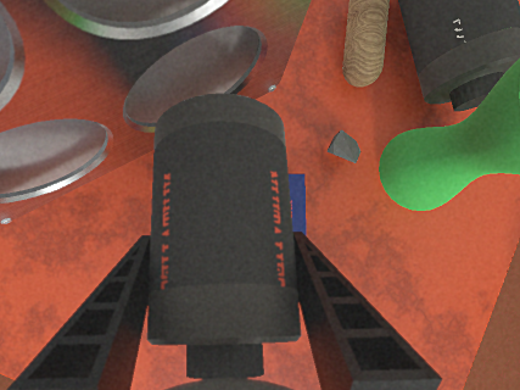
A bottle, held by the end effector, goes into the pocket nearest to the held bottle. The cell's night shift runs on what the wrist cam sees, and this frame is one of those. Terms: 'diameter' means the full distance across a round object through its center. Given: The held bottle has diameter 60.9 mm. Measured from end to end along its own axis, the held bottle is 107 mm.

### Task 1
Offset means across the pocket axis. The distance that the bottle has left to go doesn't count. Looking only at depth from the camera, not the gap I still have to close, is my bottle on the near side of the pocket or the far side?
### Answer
It's on the far side.
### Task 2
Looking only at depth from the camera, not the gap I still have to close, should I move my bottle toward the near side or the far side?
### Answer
Toward the near side.
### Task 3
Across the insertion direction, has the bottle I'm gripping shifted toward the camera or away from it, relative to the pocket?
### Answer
It has shifted away from the camera.
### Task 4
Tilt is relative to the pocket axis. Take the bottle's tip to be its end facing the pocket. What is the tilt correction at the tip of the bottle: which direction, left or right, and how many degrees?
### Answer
Left, 23°
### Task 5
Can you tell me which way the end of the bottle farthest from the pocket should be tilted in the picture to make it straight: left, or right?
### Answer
Right
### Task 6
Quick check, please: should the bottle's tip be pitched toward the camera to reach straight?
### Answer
Yes
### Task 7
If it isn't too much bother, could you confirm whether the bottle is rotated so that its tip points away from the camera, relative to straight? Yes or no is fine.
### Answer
Yes
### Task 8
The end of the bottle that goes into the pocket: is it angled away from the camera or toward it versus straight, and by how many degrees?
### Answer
Away from the camera, 19°
